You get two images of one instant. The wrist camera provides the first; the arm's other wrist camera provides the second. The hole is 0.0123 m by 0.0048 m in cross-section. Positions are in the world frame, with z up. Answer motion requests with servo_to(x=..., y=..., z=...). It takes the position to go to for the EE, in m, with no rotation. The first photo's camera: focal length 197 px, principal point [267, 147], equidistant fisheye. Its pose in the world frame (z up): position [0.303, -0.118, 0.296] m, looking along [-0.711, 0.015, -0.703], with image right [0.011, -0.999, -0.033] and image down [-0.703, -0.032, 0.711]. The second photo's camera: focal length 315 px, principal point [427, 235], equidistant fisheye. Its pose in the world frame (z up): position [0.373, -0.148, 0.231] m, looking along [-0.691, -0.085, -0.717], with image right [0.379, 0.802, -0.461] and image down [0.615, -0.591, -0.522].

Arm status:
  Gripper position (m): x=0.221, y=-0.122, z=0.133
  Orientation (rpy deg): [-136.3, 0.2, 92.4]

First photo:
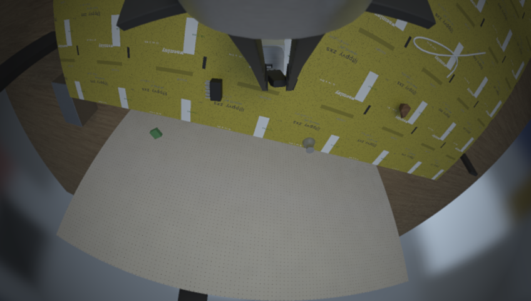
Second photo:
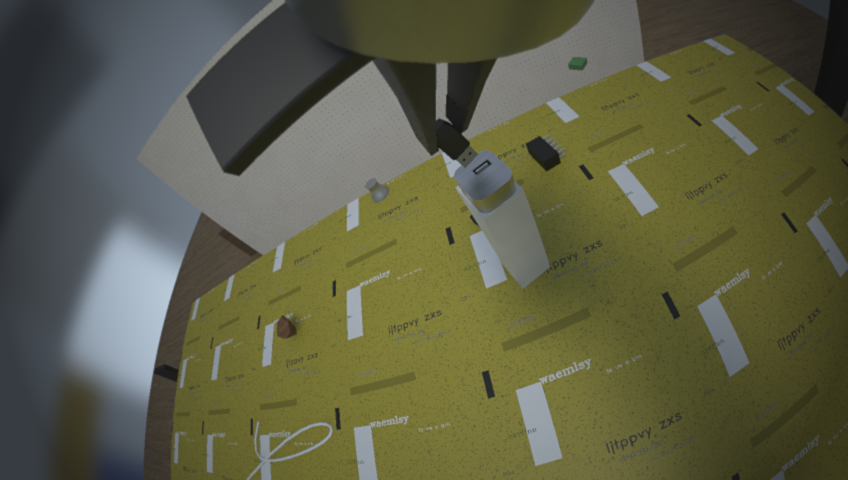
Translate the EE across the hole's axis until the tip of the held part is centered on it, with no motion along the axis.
servo_to(x=0.222, y=-0.117, z=0.133)
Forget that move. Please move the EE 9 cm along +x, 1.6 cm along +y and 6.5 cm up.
servo_to(x=0.311, y=-0.106, z=0.198)
